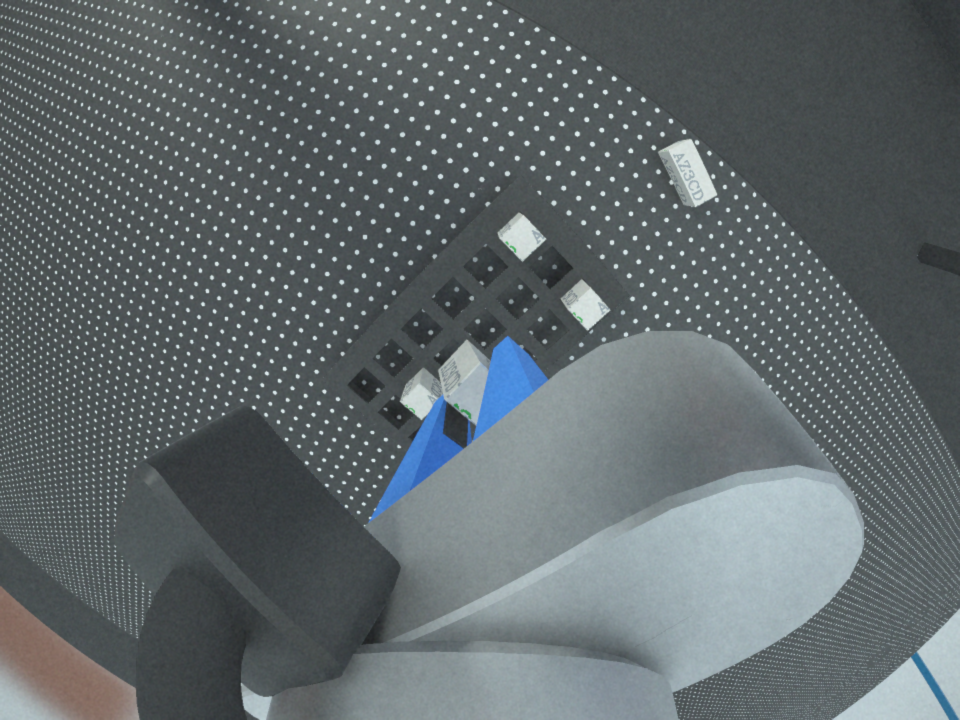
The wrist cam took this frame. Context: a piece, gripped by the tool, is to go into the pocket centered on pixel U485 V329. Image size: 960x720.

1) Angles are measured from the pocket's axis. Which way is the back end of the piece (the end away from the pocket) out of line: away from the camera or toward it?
Toward it
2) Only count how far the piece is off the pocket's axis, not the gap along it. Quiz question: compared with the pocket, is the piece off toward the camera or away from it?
Toward it
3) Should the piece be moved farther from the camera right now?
Yes
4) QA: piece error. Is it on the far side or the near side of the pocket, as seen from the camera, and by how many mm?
Near side, 9.6 mm
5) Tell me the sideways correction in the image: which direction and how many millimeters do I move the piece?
Right, 8.0 mm
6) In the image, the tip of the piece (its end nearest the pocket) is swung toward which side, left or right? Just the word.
left
